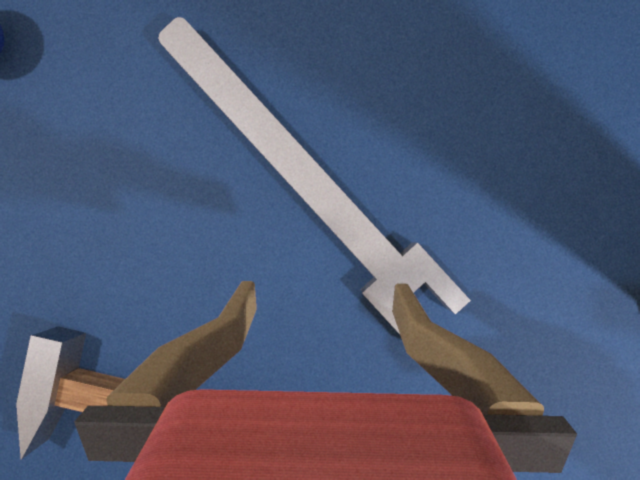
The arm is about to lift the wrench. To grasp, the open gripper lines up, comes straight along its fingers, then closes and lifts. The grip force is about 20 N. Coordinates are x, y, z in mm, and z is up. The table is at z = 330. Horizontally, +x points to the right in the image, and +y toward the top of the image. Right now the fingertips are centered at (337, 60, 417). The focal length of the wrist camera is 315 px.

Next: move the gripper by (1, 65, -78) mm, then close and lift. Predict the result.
It slips out of the fingers as they lift.

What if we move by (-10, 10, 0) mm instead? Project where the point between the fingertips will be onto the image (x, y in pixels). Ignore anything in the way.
(303, 277)

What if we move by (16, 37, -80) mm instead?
(346, 225)

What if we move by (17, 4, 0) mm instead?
(360, 289)

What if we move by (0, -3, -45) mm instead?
(324, 287)
